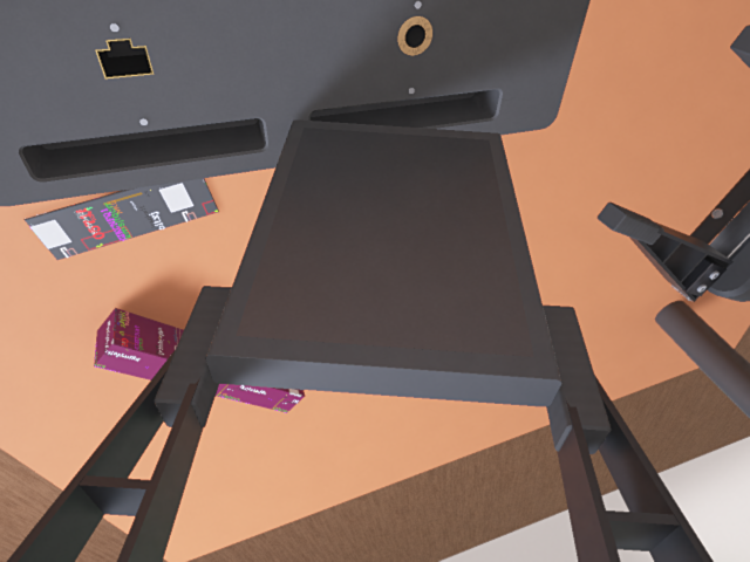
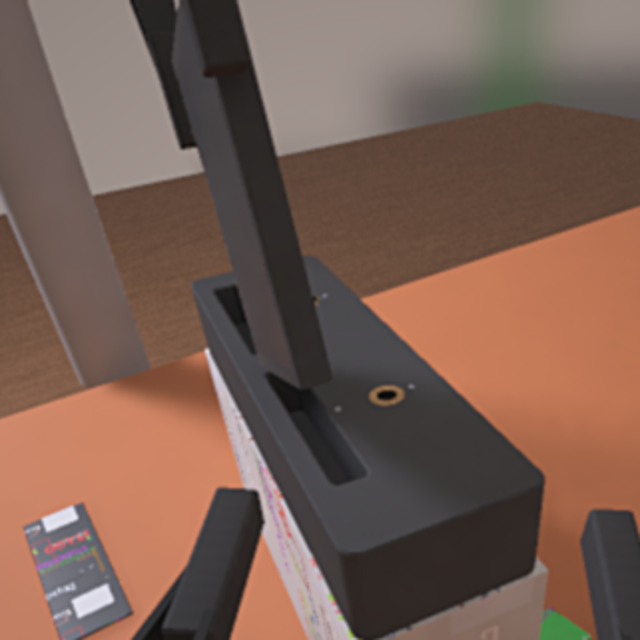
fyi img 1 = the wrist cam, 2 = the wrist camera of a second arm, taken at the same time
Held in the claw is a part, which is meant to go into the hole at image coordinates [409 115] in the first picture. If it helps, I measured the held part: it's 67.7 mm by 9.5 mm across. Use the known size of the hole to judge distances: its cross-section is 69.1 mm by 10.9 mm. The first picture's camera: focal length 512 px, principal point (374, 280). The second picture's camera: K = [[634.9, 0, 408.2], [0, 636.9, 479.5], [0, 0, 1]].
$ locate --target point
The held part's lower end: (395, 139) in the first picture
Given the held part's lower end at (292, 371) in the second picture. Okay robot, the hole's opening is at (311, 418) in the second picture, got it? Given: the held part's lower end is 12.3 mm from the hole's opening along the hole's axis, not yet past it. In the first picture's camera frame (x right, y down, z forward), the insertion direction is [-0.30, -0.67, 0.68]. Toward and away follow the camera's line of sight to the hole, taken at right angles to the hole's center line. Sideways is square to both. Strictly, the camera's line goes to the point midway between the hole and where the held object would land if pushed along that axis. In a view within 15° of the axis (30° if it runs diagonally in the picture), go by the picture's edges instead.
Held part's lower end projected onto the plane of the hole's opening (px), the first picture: (383, 122)
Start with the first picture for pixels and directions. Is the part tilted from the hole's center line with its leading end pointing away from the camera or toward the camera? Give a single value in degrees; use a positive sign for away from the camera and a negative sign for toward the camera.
13
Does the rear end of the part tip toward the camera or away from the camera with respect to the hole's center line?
Toward
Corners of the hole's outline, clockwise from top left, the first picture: (310, 112), (501, 89), (496, 118), (312, 143)
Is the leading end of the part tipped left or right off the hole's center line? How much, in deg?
17 deg right
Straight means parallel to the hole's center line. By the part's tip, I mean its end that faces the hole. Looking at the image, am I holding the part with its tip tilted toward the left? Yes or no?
No
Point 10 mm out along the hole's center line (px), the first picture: (419, 129)
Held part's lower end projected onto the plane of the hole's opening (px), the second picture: (298, 405)
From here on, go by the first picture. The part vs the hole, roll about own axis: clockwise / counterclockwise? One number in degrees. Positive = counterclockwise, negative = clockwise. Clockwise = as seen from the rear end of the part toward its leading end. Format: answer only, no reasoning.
-1
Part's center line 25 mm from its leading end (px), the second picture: (269, 290)
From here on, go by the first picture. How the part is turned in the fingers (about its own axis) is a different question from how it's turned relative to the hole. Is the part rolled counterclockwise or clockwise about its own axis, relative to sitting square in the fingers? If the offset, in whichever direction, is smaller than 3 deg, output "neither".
neither
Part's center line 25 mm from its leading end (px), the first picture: (393, 182)
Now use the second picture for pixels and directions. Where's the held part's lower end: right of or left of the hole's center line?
Left
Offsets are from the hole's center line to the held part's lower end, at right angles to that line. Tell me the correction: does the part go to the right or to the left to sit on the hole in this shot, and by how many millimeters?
To the right, 3.3 millimeters
